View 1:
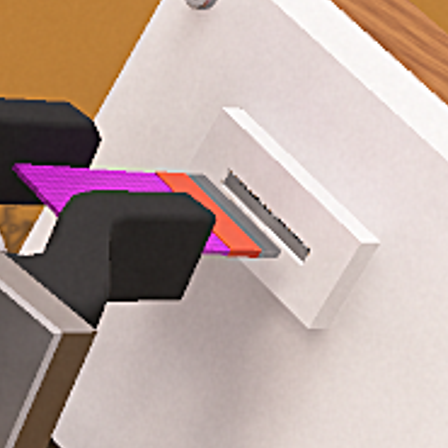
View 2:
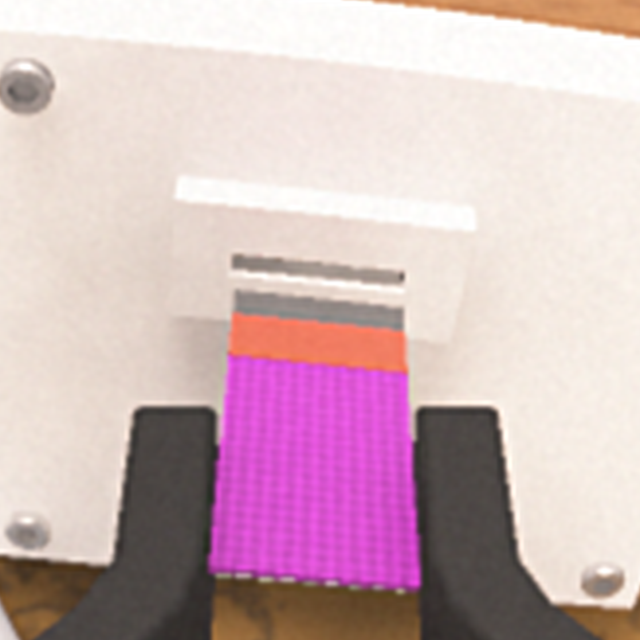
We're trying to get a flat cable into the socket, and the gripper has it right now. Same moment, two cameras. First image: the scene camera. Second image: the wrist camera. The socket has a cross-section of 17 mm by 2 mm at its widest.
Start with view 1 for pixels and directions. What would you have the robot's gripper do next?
It's lined up and straight, so push it straight in.
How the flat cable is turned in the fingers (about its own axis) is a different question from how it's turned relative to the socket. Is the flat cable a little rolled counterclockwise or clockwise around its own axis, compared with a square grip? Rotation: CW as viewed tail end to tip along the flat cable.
clockwise
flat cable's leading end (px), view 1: (240,216)
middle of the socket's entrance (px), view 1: (264,216)
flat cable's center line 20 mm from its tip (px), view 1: (138,210)
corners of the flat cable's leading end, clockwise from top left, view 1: (205,174), (281,251), (277,258), (201,181)
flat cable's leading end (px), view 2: (318,303)
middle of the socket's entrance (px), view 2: (318,272)
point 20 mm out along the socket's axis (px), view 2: (317,404)
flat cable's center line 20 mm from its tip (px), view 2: (316,441)
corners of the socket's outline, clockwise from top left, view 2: (232,256), (405,273), (402,289), (230,272)
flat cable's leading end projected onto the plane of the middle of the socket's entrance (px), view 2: (318,273)
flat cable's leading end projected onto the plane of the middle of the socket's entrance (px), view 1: (264,216)
